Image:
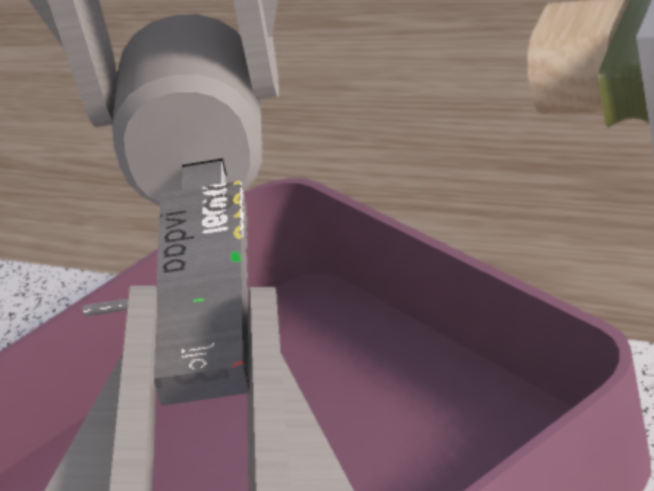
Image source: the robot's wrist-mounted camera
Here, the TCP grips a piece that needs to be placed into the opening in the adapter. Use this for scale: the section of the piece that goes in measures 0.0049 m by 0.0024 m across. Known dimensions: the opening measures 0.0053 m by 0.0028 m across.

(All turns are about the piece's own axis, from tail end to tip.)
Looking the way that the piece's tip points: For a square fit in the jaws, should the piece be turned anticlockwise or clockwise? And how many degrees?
12 degrees clockwise
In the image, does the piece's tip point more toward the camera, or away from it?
Away
